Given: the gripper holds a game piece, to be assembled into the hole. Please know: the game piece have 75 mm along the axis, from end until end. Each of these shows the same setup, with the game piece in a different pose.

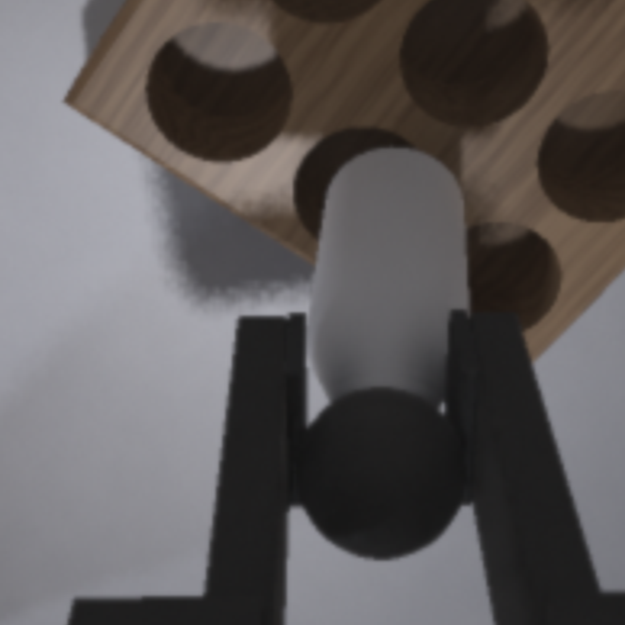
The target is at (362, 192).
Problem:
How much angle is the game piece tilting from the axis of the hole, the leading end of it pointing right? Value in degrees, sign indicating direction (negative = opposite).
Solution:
5
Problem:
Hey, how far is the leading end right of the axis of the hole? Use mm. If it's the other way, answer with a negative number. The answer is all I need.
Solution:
5
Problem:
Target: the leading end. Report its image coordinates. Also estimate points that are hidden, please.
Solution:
(394, 207)
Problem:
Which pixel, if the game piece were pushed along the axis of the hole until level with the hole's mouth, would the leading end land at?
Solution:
(392, 190)
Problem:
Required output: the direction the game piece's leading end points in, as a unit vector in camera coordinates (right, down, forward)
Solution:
[0.08, -0.55, 0.83]

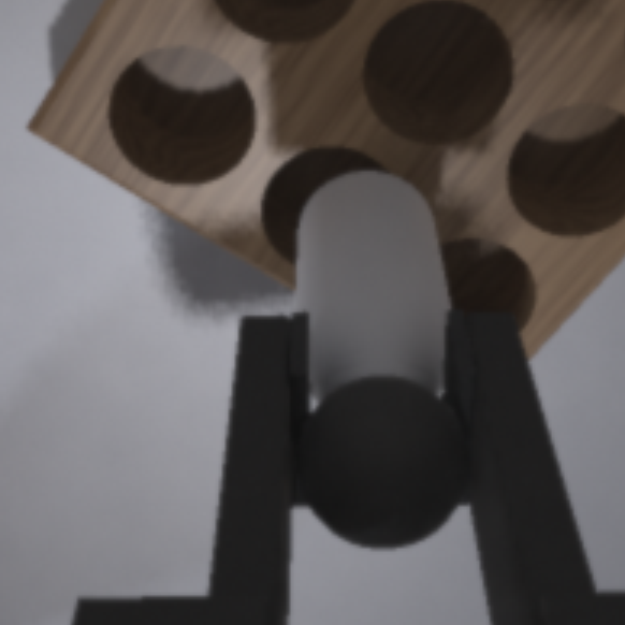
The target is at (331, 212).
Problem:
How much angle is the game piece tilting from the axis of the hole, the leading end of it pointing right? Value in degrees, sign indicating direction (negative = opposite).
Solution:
0
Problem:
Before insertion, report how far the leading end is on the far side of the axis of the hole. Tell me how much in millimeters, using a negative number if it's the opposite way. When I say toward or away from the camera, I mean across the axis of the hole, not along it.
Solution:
3
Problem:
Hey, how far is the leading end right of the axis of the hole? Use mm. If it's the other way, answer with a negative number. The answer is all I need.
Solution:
6
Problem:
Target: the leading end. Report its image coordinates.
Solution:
(366, 233)
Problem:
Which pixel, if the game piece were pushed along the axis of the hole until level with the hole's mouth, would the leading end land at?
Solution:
(365, 224)
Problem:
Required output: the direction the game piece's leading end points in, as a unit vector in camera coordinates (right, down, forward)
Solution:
[0.00, -0.47, 0.88]

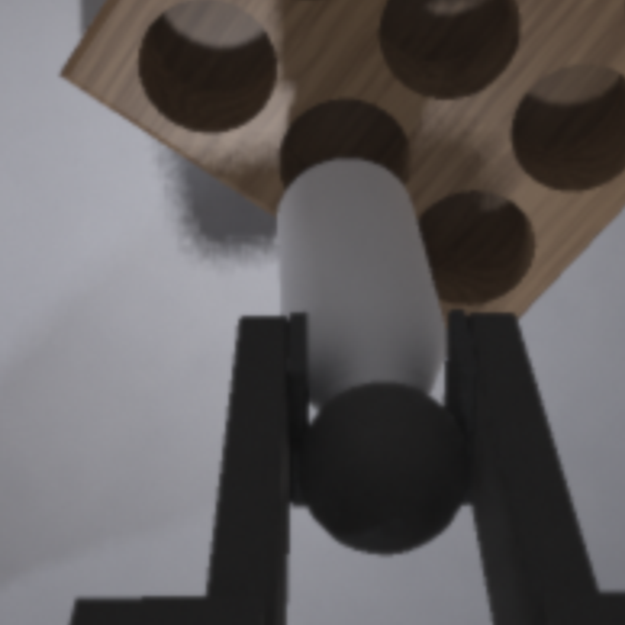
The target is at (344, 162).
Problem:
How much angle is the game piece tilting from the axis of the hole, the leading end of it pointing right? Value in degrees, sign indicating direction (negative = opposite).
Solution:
-3
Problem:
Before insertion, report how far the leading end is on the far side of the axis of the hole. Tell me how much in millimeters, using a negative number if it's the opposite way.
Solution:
3
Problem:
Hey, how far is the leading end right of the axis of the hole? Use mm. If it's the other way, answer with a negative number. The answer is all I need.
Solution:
0
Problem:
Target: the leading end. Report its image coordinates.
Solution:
(345, 219)
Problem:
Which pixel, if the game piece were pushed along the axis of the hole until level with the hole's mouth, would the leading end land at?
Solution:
(343, 176)
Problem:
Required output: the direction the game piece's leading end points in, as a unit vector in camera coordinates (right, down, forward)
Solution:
[-0.05, -0.51, 0.86]

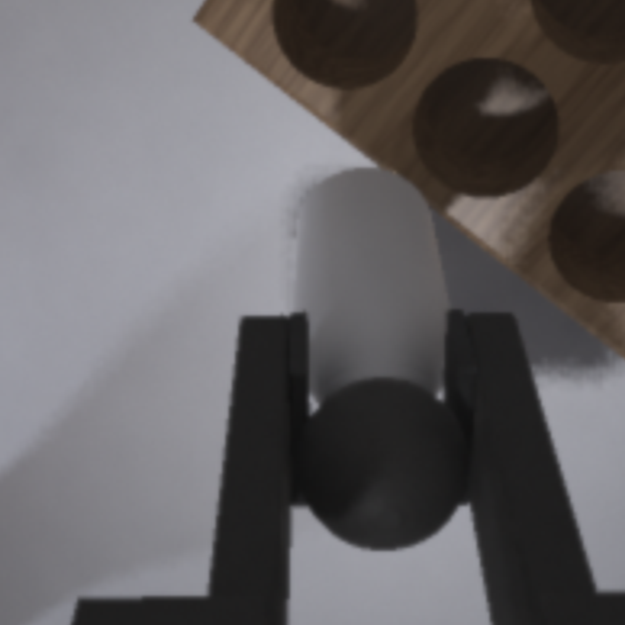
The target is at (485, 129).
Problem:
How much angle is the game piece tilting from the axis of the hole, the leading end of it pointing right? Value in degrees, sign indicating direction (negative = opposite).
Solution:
-11
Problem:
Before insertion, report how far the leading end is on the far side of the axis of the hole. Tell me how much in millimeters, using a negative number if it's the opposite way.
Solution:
20
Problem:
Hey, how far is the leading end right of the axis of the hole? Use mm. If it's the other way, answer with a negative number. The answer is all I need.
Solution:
-14
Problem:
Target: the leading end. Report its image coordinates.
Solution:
(364, 229)
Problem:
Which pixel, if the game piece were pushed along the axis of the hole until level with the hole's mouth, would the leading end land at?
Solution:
(370, 212)
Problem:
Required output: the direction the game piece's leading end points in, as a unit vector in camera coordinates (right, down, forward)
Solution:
[0.00, -0.48, 0.88]
